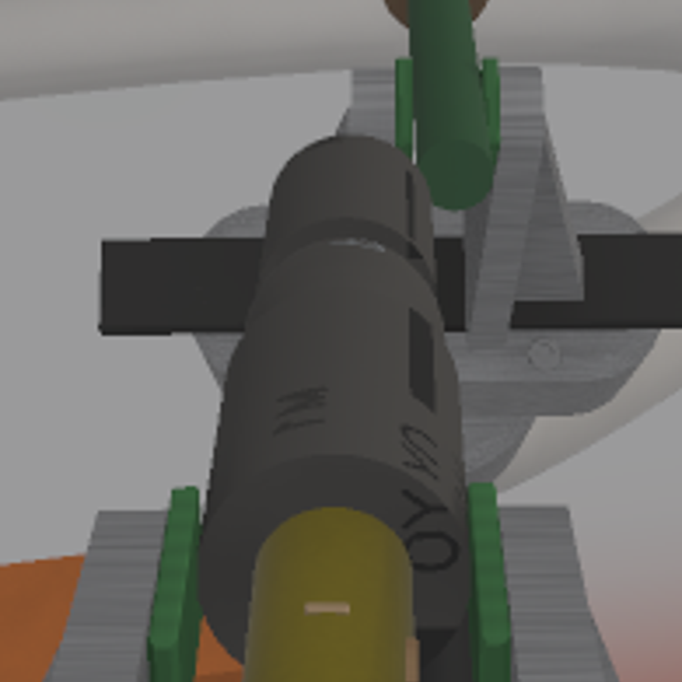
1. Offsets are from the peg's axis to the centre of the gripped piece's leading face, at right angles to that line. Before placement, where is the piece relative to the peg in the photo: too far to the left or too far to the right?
It's too far to the left.

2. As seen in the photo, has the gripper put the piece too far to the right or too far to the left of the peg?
It has put it too far to the left.

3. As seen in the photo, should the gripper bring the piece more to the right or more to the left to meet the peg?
It should bring it more to the right.
